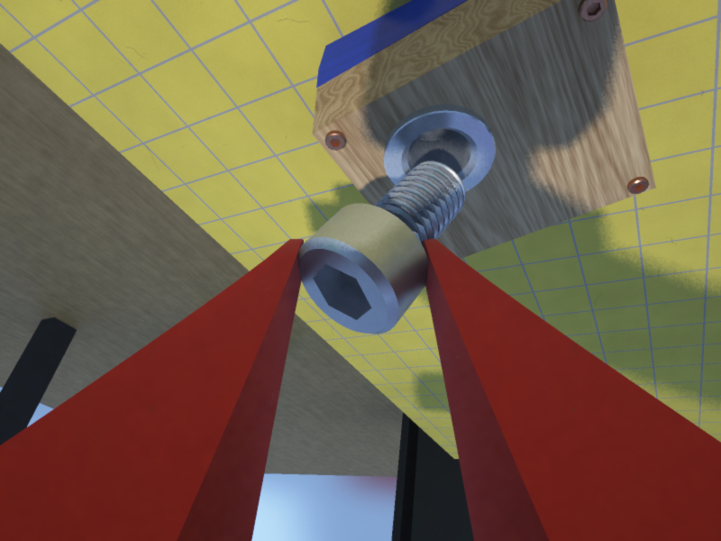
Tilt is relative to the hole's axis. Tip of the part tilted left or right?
Right

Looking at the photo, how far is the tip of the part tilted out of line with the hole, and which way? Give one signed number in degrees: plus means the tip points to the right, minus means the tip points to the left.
31°

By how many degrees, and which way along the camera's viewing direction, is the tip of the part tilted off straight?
13° away from the camera

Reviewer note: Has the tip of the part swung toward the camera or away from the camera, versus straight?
The tip has swung 13° away from the camera.

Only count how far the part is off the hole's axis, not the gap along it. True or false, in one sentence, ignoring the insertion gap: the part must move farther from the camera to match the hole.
True, it must move farther from the camera.

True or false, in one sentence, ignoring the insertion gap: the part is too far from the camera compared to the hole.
False, it is not too far from the camera.

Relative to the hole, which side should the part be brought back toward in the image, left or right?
Right

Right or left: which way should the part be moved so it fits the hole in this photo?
right
